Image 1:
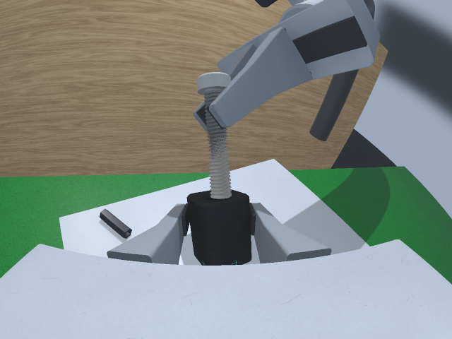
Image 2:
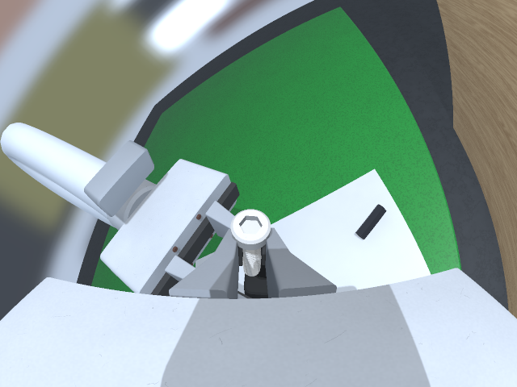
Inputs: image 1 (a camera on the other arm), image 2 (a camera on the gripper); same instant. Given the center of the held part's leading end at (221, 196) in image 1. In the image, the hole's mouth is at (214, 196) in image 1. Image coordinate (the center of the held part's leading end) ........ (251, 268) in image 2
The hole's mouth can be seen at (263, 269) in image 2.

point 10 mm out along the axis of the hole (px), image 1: (212, 179)
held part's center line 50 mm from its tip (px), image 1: (215, 104)
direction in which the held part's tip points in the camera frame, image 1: [0.06, 0.99, 0.11]
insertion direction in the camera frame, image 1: [0.08, 0.99, 0.10]
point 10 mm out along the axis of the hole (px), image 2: (264, 264)
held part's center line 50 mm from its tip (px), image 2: (251, 239)
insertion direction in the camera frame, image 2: [0.00, 0.60, 0.80]
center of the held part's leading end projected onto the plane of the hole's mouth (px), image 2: (251, 269)
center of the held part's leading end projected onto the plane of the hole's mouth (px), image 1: (221, 199)

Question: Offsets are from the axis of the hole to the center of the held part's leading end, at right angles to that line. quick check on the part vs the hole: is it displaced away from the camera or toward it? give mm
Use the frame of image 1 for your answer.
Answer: toward the camera, 7.1 mm

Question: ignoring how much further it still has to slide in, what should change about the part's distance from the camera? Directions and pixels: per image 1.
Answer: make it farther
